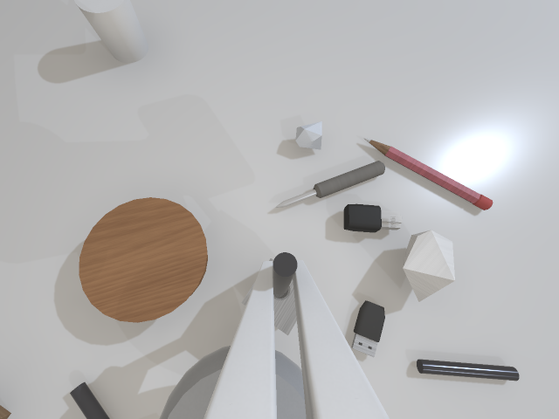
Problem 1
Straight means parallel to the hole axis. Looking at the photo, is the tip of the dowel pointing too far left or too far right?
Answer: It's pointing too far right.
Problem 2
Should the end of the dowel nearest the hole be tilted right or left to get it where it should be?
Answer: left
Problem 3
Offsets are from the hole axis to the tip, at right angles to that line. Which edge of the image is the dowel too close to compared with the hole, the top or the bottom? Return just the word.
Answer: top
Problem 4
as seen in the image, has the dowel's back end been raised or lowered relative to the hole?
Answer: it's been raised.
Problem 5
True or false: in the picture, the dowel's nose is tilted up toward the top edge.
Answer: False
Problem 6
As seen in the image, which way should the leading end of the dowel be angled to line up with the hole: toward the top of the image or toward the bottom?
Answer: top
